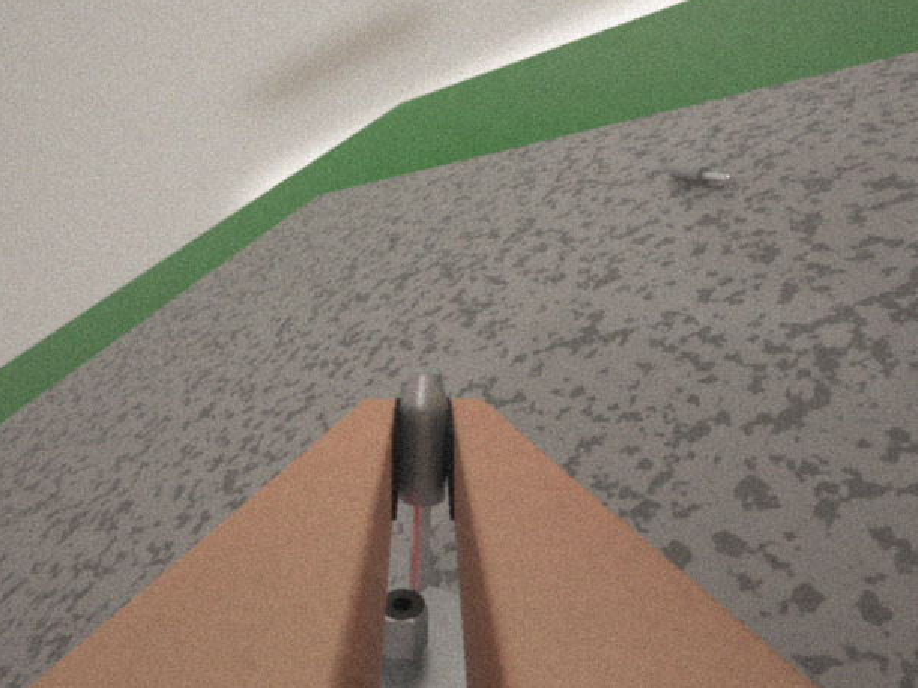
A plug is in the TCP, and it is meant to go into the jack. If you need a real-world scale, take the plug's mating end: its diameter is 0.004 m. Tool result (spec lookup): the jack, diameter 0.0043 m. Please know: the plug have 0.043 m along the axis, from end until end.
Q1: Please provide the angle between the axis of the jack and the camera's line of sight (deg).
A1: 56 deg
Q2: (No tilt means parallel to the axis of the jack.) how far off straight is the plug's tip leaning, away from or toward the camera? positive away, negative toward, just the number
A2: -3°
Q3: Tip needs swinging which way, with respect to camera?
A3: Away from the camera.
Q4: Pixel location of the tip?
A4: (418, 587)
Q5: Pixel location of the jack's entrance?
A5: (402, 604)
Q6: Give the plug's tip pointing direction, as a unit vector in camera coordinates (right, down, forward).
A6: [-0.04, 1.00, -0.04]
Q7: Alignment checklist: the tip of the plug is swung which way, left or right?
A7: left
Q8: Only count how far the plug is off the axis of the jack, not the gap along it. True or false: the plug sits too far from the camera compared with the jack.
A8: False
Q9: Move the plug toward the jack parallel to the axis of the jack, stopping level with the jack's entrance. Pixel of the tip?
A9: (418, 610)
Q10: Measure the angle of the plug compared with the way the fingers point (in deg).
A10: 92 deg
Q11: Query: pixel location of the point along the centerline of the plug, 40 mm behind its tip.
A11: (425, 384)
